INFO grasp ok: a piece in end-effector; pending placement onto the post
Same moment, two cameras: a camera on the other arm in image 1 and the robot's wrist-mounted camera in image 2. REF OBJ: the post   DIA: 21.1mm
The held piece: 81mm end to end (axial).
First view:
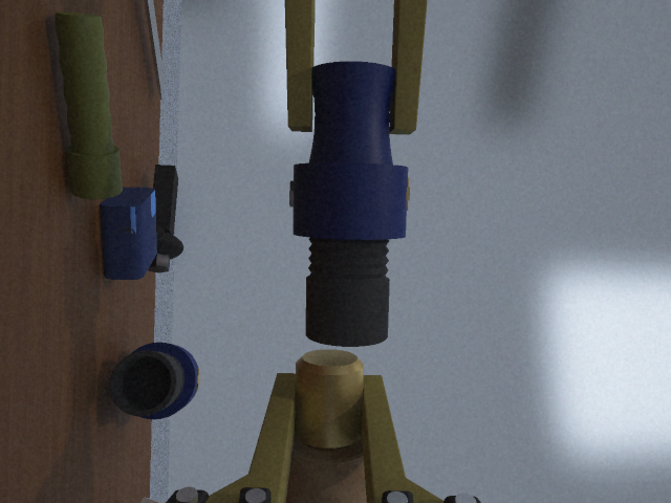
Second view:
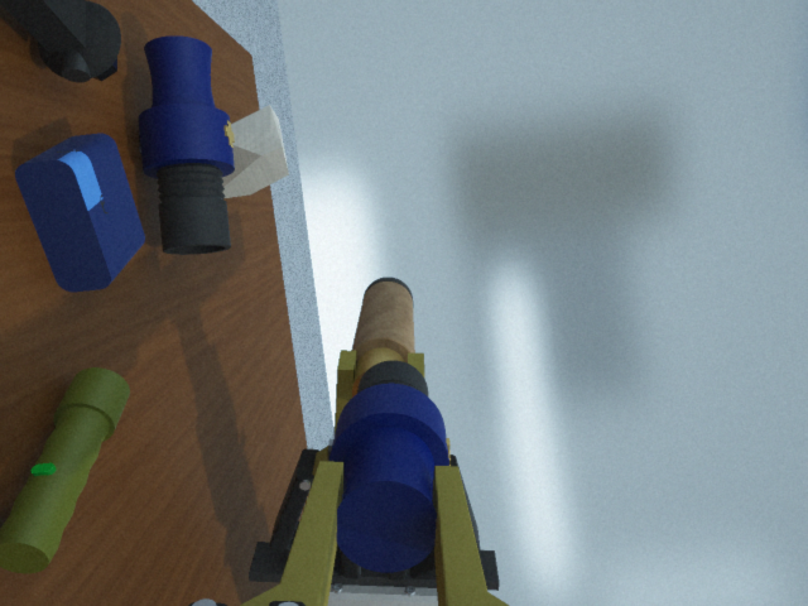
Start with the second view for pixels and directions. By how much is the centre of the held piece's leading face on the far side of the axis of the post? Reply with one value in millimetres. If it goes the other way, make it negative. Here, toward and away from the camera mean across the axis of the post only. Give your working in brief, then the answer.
The second view: leading end at [393, 393], post at [379, 395]
The first view: leading end at [346, 335], post at [329, 357]
Let g be the gap along the axis, d the offset away from the second view's camera, and s the offset to the right in the second view
s ≈ 5.0 mm
In the second view it looks -1.4 mm out along the axis: 0.42 g + 0.91 d - 0.02 s = -1.4
In the first view it looks 6.9 mm out along the axis: 0.95 g - 0.3 d - 0.01 s = 6.9
Solving: g = 6.0 mm, d = -4.2 mm
So: -4.2
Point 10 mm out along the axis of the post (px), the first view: [330, 325]
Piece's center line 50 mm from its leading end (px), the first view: [350, 175]
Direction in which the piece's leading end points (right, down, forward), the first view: [-0.02, 0.99, 0.10]
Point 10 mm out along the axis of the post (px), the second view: [378, 407]
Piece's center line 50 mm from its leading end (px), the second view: [389, 463]
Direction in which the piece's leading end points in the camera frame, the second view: [0.00, -0.27, 0.96]
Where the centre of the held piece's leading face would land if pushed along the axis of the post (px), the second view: [393, 386]
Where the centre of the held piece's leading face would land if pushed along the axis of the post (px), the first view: [346, 353]
